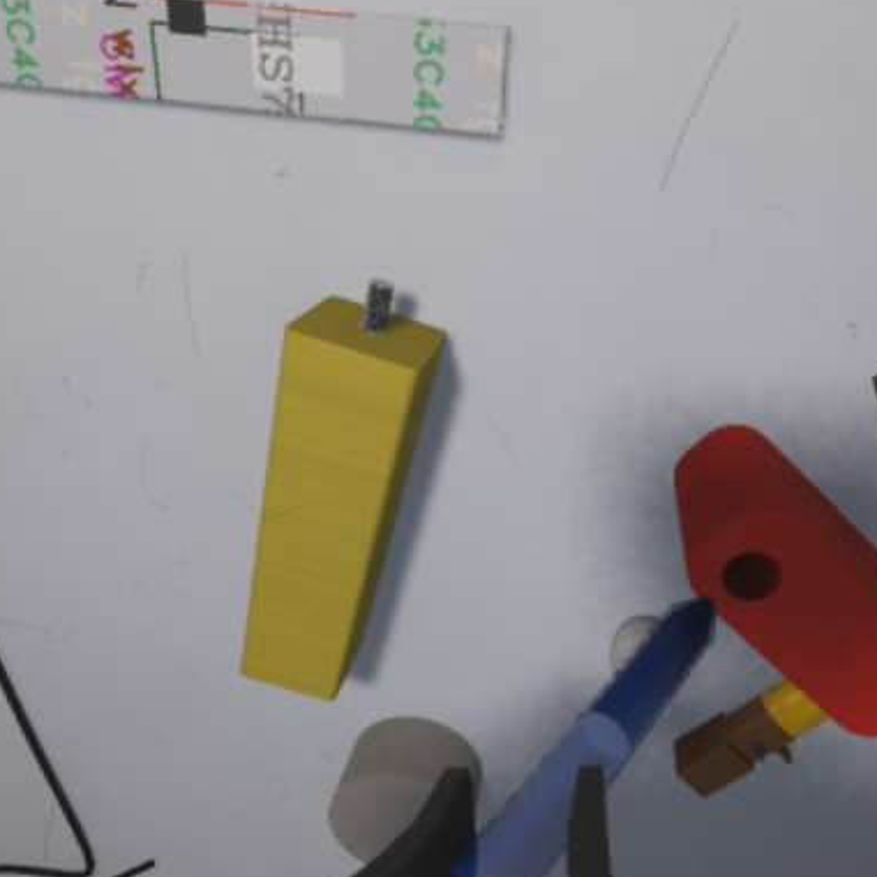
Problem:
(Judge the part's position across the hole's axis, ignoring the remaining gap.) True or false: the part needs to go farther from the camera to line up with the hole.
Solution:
False
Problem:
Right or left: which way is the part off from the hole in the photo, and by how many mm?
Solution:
Left, 9.8 mm
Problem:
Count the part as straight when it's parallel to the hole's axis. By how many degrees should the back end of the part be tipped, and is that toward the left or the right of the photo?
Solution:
29°, toward the right.
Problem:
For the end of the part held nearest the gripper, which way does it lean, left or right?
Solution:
left
